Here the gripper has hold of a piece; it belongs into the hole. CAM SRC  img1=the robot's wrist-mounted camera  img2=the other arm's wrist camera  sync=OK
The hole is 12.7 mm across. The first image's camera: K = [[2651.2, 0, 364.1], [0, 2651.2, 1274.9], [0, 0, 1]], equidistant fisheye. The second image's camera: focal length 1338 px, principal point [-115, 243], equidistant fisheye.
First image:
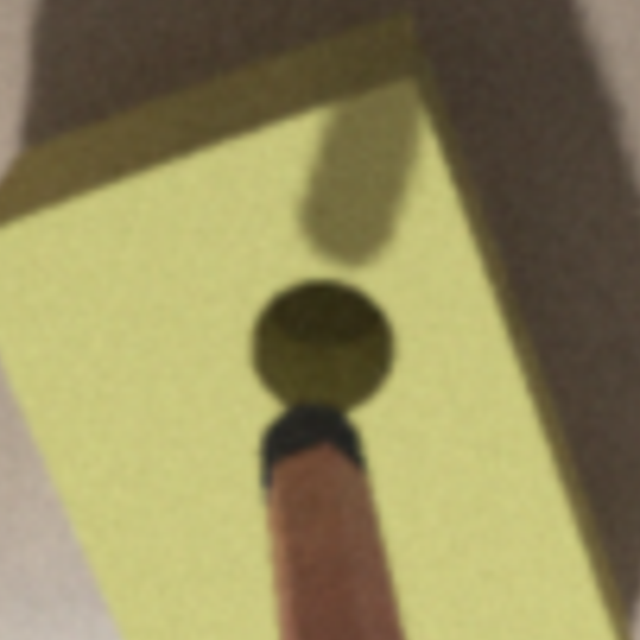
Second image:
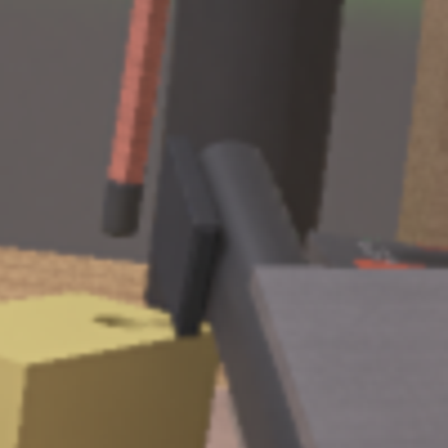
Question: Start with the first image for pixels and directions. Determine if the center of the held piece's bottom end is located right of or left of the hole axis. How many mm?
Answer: 0.2 mm left
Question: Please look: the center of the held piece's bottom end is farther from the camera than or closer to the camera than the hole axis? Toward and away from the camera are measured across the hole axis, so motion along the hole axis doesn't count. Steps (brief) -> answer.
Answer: The first image: leading end at [310, 448], hole at [322, 348]
The second image: leading end at [117, 234], hole at [120, 322]
Let g be the gap along the axis, d the offset away from the first image's camera, and s the offset to the right in the first image
s ≈ -0.2 mm
In the first image it looks 8.1 mm out along the axis: 0.26 g + 0.97 d = 8.1
In the second image it looks 19.1 mm out along the axis: 0.98 g - 0.1 d - 0.17 s = 19.1
Solving: g = 19.8 mm, d = 3.1 mm
=> farther
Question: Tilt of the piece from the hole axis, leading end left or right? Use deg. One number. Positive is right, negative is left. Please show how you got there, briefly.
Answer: Leading end at [310, 448]
30 mm back along its center line: [330, 573]
If it were straight, that would be at [298, 572]
The difference has a component of 31.7 px right
At about 14.37 px/mm, that's 31.7 / 14.37 = 2.2 mm
Its tail end leans asin(2.2 / 30) = 4° that way, so its leading end points left
=> -4
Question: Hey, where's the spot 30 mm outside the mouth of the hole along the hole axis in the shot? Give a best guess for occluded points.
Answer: [313, 447]
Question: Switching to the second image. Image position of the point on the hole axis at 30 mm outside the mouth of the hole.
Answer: [136, 189]
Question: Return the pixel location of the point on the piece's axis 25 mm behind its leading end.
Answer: [134, 123]
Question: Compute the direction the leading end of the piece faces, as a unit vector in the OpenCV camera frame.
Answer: [-0.12, 0.97, 0.22]
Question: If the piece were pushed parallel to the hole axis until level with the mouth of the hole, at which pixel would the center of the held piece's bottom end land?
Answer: [107, 321]
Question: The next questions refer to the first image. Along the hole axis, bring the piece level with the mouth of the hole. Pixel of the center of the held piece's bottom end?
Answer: [316, 382]
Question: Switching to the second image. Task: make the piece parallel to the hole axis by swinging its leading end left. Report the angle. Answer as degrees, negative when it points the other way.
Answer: -2
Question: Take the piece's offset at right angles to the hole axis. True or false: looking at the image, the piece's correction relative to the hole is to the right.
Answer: True
